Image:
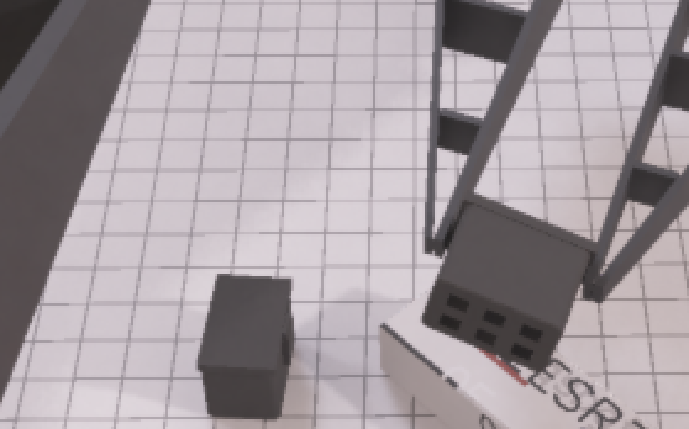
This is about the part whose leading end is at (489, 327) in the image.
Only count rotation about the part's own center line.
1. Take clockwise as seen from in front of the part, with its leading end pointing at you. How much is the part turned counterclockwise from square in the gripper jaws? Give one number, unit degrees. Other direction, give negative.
-11

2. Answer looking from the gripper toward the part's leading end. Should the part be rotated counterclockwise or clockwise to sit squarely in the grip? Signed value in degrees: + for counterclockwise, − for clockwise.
-11

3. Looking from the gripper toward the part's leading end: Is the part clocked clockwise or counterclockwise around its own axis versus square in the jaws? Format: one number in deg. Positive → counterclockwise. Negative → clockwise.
+11

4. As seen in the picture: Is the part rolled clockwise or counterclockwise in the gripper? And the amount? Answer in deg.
11 degrees clockwise
